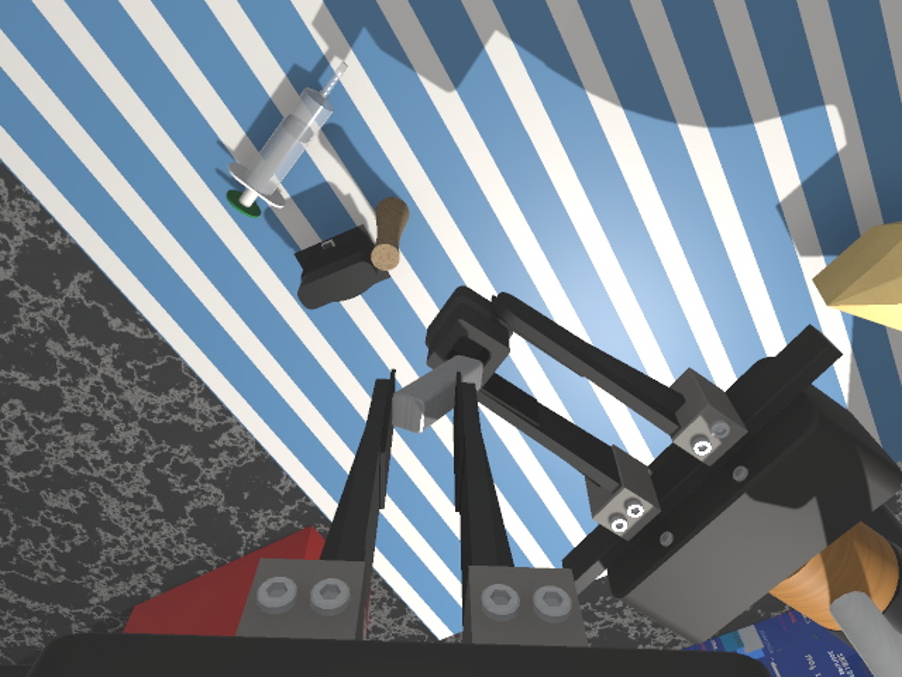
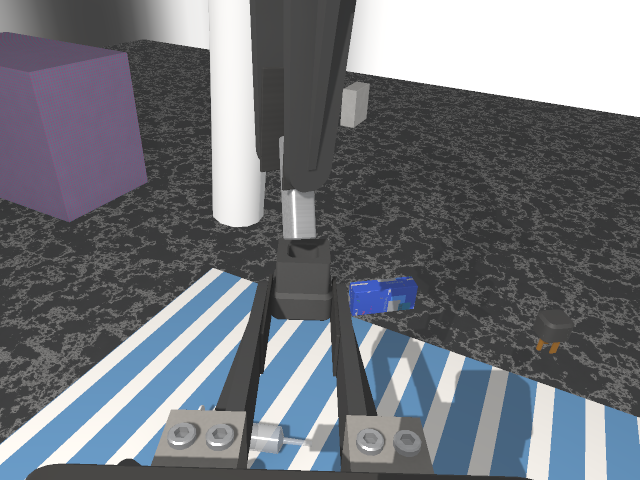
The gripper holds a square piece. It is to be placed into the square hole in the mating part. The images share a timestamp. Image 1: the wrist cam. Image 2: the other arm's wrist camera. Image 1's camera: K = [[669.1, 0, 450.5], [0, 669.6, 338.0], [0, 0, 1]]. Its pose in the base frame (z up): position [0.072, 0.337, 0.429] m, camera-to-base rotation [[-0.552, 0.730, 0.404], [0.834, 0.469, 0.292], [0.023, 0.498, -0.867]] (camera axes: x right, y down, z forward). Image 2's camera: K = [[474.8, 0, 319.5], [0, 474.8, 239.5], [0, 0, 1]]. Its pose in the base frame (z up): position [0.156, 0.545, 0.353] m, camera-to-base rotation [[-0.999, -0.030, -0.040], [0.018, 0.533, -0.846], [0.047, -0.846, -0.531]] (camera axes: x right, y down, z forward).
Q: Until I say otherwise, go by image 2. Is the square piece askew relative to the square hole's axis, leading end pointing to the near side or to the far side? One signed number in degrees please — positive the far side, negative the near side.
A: -25
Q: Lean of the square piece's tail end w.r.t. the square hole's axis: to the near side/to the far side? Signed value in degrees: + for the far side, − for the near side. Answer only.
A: 25
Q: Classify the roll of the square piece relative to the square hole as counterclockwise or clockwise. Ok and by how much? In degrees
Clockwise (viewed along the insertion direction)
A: 30° counterclockwise
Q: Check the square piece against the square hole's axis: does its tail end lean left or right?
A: Left
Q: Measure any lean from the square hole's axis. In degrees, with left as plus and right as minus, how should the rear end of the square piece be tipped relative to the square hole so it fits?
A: -5°
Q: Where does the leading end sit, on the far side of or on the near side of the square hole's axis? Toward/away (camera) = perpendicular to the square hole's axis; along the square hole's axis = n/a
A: Near side
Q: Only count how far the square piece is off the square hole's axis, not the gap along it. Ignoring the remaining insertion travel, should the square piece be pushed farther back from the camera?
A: Yes.
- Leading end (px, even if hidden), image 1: [468, 372]
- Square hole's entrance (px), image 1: [467, 357]
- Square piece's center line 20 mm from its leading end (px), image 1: [436, 393]
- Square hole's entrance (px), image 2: [303, 250]
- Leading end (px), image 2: [299, 239]
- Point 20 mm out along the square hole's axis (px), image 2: [306, 198]
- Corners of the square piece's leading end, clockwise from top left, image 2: [283, 239], [304, 238], [315, 238], [294, 239]
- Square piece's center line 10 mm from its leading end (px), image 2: [298, 210]
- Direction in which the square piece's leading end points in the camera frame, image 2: [0.04, 1.00, 0.03]
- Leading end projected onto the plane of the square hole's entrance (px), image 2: [299, 251]
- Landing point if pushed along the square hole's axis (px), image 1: [468, 363]
